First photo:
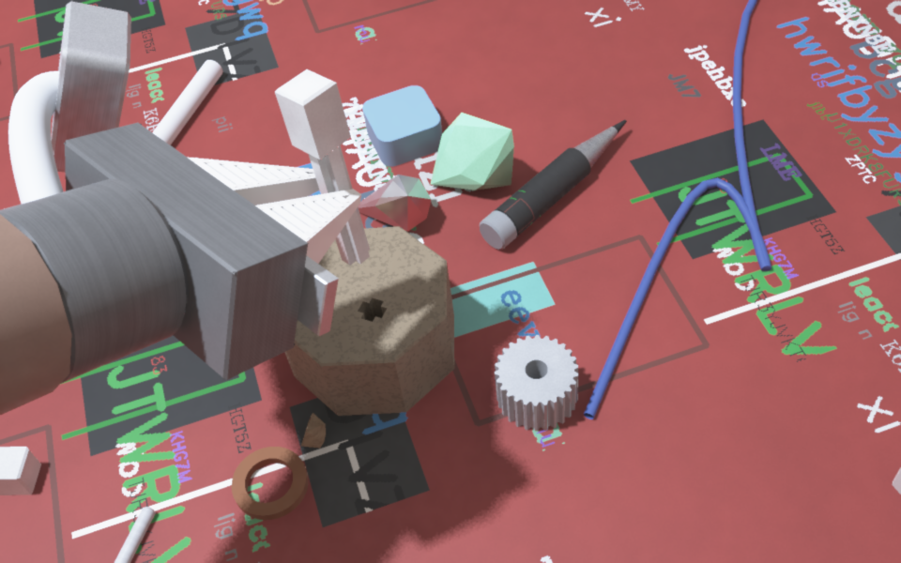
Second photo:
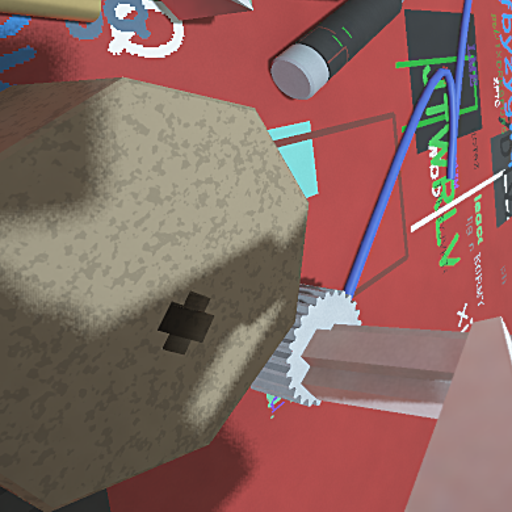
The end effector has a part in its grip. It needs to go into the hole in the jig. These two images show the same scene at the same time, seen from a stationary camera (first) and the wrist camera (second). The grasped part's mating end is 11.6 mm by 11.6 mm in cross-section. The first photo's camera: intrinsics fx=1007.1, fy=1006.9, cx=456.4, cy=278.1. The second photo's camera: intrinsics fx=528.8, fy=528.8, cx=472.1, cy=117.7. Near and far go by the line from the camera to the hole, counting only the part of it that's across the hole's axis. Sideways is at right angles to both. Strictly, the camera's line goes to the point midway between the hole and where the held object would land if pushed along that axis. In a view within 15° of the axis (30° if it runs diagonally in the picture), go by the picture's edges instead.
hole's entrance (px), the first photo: x=372, y=309
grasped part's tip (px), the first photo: x=356, y=254
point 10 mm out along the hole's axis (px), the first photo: x=369, y=296
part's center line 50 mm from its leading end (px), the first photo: x=328, y=163
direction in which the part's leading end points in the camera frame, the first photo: [0.14, 0.70, 0.70]
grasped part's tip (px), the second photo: x=325, y=360
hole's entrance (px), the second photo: x=187, y=322
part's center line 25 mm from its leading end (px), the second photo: x=440, y=373
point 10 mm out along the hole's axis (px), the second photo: x=218, y=330
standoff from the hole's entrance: 40.0 mm
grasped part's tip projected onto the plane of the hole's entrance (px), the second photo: x=182, y=325
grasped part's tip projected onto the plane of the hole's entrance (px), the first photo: x=369, y=310
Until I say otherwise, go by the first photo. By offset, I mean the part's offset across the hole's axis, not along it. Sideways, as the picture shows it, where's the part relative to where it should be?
Too far left
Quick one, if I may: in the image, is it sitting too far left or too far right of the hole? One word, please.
left
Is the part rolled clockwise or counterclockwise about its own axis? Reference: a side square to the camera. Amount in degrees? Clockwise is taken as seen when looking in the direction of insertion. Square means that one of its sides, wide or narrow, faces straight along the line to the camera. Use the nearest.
counterclockwise, 31.8°
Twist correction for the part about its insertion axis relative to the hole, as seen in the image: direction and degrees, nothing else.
counterclockwise 20.0°
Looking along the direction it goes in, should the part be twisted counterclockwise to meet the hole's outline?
Yes.
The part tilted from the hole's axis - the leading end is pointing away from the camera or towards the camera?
towards
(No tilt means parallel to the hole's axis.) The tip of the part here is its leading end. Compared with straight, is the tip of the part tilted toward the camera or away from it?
The tip is tilted 7.5° toward the camera.
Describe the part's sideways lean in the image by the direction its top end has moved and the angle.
Left, 2.1°
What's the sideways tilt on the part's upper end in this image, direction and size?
Left, 2.1°
